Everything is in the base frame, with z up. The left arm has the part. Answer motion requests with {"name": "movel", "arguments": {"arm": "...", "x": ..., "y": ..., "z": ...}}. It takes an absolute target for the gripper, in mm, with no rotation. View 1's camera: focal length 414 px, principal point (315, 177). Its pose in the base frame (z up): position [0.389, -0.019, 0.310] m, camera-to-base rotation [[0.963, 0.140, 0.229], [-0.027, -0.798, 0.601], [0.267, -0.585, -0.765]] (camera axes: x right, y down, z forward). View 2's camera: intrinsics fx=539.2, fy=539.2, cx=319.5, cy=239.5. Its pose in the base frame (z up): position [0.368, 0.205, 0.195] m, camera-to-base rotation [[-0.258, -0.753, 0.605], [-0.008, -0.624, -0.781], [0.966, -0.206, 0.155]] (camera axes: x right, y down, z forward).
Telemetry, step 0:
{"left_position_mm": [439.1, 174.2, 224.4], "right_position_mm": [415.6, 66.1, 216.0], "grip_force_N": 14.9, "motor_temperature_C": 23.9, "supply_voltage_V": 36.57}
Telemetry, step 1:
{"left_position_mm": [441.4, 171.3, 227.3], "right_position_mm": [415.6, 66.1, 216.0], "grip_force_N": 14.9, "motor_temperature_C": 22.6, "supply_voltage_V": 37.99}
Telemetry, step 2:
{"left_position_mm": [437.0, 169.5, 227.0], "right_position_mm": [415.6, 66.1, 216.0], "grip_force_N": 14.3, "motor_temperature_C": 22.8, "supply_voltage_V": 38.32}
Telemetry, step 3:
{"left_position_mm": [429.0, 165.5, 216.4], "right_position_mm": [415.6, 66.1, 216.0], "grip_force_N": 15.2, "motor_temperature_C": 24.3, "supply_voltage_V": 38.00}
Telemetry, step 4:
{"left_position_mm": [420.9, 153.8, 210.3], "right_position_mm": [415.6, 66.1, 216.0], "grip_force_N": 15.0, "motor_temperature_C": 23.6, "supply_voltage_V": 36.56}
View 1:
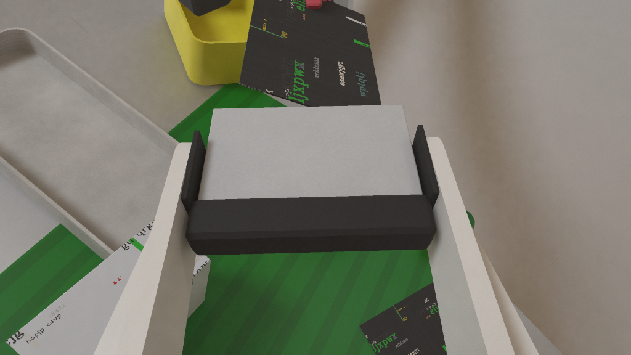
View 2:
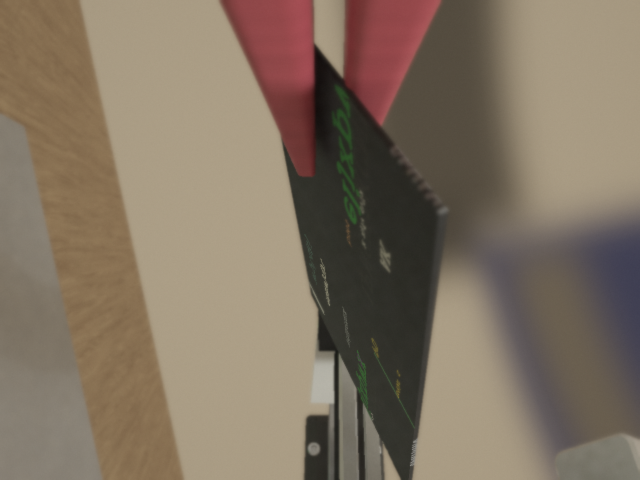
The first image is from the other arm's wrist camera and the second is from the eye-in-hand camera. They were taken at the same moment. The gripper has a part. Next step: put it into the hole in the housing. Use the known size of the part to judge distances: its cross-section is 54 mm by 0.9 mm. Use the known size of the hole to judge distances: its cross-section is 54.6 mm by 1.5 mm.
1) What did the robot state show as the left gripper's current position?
[420.9, 153.8, 210.3]
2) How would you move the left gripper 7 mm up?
{"name": "movel", "arguments": {"arm": "left", "x": 420.9, "y": 153.8, "z": 217.3}}
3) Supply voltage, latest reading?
36.56 V
